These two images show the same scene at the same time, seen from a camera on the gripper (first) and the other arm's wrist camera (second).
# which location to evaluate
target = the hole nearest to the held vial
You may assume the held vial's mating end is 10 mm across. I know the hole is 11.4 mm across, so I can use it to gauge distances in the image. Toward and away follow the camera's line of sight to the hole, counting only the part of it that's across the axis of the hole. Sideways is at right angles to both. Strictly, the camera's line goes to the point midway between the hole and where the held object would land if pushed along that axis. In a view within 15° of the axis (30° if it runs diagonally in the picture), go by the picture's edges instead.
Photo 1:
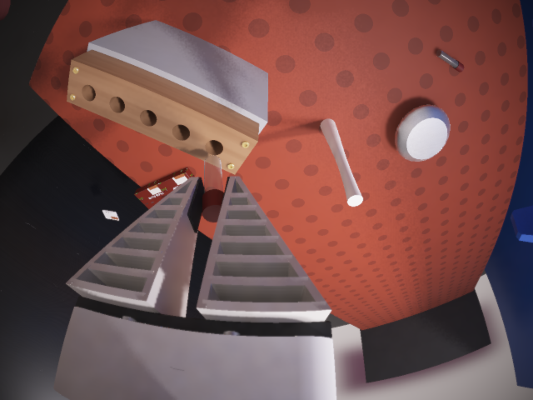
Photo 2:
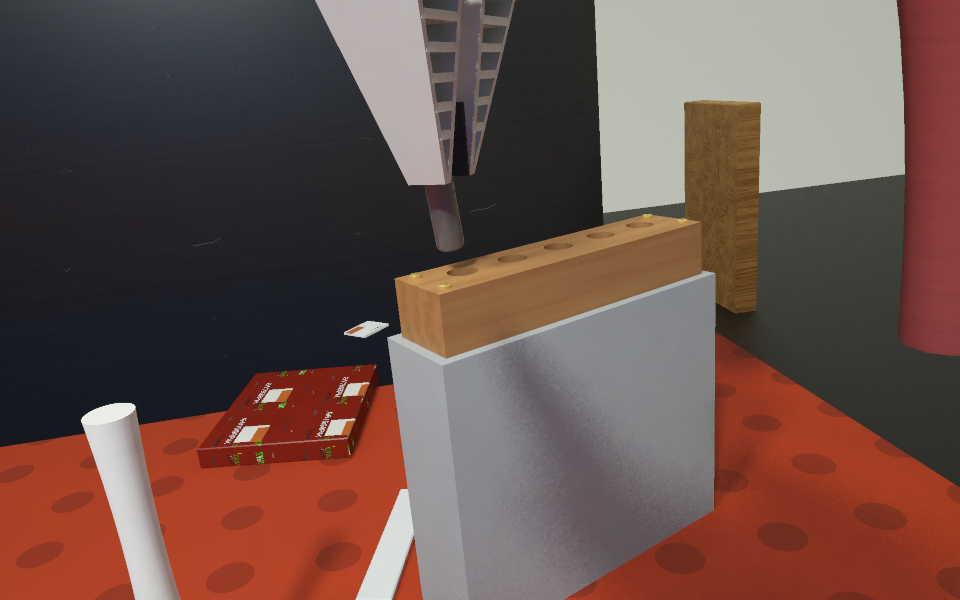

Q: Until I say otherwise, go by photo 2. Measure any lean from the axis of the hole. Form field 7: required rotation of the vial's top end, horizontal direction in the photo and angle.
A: Right, 5°
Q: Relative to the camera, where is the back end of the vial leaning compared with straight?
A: Toward the camera
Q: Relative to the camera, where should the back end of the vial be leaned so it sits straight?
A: Away from the camera
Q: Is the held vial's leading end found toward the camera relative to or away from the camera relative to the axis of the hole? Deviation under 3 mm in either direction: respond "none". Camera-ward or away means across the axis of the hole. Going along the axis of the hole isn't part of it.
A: none
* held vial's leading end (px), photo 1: (212, 161)
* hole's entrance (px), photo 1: (214, 147)
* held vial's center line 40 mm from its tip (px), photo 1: (215, 211)
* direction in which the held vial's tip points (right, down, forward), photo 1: [-0.19, -0.70, 0.69]
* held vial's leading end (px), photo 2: (450, 246)
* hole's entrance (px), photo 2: (462, 271)
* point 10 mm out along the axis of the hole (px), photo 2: (459, 244)
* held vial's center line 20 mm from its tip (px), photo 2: (440, 193)
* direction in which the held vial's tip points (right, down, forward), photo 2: [0.16, 0.87, 0.47]
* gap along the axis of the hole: 9.3 mm
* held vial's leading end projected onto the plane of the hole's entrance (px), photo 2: (453, 271)
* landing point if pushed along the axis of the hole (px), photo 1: (215, 152)
